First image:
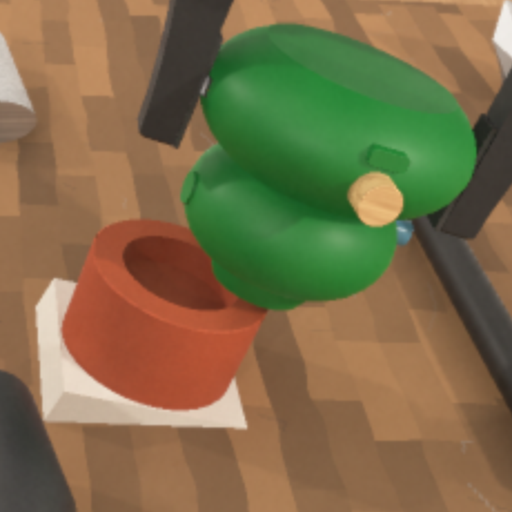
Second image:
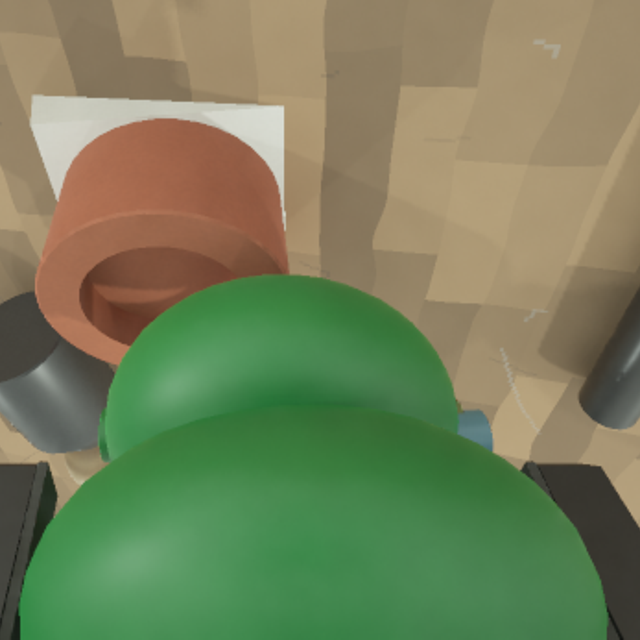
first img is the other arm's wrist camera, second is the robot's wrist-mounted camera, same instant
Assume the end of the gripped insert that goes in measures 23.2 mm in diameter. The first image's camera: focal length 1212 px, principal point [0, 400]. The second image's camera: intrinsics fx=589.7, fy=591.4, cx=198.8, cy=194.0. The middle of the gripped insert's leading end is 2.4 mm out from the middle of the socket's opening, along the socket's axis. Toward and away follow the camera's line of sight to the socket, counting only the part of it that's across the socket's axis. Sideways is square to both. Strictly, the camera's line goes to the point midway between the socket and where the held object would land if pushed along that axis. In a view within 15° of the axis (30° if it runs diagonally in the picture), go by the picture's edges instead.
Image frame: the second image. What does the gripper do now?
Swing the gripped insert's rear end 5° further from the camera, pivoting on its leading end. Shift the gripped insert 15 mm to the left and 1 mm nearer to the camera. Then guide it straight in.
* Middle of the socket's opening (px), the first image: [181, 272]
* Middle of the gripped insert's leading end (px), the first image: [255, 284]
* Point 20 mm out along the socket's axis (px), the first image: [218, 189]
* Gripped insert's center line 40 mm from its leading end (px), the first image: [344, 103]
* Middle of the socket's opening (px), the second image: [163, 304]
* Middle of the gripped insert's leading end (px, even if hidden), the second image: [265, 323]
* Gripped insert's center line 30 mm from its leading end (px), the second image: [291, 542]
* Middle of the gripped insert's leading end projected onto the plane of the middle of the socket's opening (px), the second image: [264, 309]
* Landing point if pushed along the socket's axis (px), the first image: [251, 294]
